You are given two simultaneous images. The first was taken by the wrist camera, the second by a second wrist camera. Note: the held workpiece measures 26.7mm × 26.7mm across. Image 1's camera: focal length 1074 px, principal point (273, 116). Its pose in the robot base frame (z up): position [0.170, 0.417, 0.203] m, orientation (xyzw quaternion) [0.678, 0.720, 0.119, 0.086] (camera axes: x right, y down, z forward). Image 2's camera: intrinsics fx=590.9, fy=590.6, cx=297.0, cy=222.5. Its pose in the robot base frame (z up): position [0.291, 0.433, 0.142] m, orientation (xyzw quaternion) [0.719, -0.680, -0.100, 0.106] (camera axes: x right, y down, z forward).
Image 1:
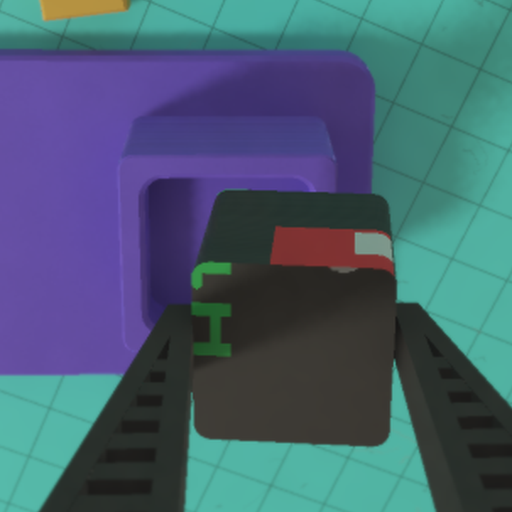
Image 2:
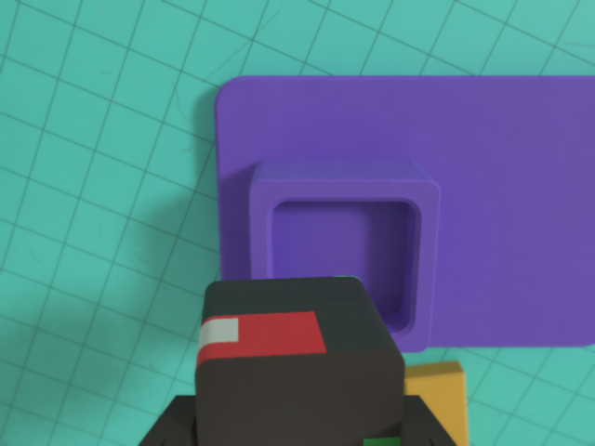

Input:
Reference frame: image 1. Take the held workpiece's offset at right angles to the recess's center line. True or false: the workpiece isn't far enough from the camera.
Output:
True
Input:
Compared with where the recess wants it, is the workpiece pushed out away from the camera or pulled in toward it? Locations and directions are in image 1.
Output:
Pulled in
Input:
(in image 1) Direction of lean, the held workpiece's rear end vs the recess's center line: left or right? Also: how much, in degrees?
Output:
Left, 6°
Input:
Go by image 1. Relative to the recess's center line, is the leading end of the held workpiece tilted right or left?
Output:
Right
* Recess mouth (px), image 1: (228, 256)
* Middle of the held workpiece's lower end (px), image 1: (300, 271)
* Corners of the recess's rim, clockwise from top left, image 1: (143, 180), (311, 179), (308, 329), (147, 331)
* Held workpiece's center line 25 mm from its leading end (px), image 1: (292, 353)
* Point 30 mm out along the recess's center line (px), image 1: (227, 340)
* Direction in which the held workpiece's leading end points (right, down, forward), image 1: [0.06, -0.30, 0.95]
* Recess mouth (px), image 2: (342, 270)
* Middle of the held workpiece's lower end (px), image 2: (285, 350)
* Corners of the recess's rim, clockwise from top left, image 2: (270, 202), (417, 202), (409, 335), (272, 335)
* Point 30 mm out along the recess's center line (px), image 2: (357, 342)
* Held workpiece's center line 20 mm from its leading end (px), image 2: (296, 418)
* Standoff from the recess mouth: 20.5 mm
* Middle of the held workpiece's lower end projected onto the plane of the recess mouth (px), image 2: (287, 301)
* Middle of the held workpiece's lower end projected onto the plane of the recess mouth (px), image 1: (292, 221)
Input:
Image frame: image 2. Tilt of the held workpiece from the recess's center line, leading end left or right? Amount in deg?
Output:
Left, 6°
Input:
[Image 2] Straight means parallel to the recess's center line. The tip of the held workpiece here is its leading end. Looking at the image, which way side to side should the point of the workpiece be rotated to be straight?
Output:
Right
